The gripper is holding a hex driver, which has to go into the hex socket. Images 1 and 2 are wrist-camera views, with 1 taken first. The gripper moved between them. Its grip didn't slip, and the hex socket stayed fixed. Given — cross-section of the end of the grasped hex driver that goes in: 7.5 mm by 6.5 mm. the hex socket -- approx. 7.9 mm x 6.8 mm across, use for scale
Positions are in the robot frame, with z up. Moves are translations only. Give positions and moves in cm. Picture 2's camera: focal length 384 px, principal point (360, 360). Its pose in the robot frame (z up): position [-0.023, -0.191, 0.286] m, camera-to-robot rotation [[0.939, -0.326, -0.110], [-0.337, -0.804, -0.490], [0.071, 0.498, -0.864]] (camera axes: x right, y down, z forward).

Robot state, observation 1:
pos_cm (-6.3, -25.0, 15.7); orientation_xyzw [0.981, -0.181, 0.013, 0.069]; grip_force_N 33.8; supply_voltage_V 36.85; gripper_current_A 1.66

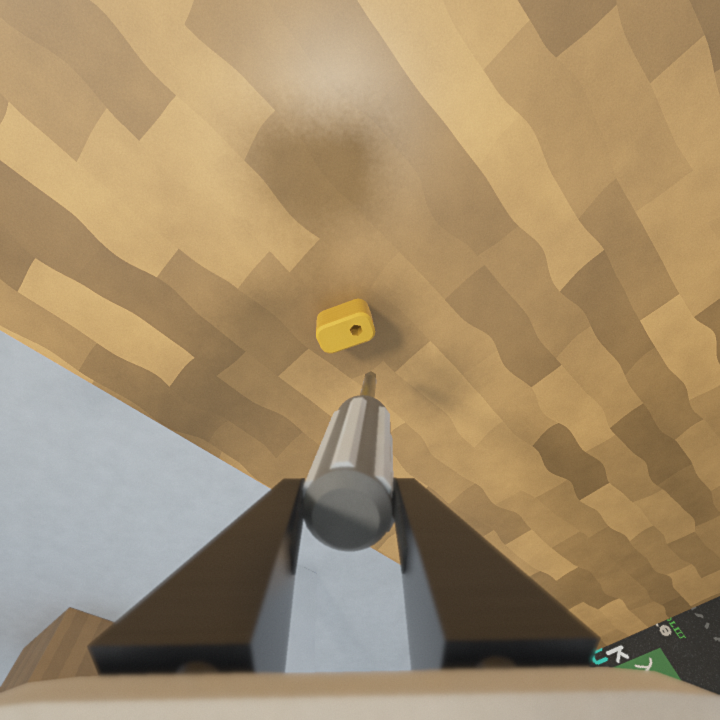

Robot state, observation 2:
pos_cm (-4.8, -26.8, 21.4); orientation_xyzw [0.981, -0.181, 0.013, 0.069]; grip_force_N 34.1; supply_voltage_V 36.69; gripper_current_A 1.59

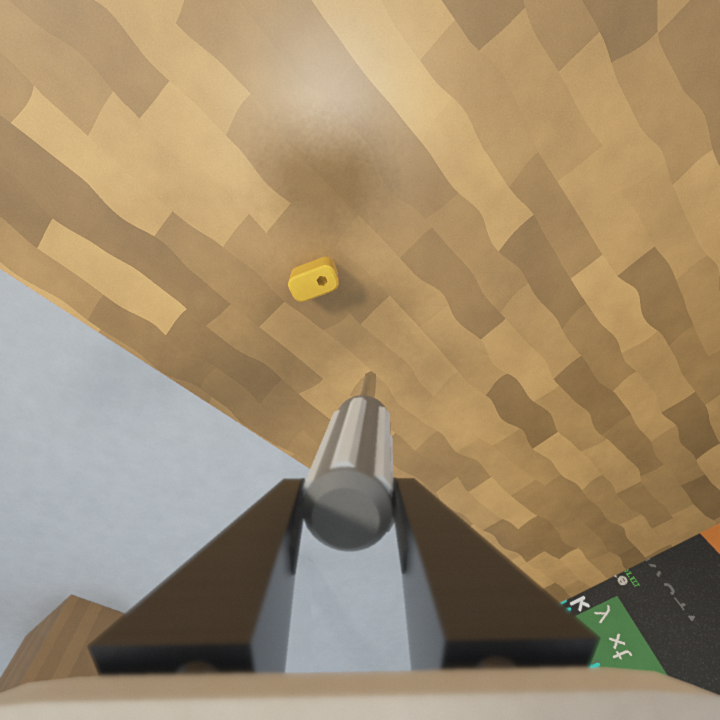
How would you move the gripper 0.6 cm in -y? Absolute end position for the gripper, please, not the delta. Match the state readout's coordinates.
(-4.8, -27.4, 21.4)
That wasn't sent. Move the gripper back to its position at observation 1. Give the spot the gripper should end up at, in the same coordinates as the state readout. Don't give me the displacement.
(-6.3, -25.0, 15.7)
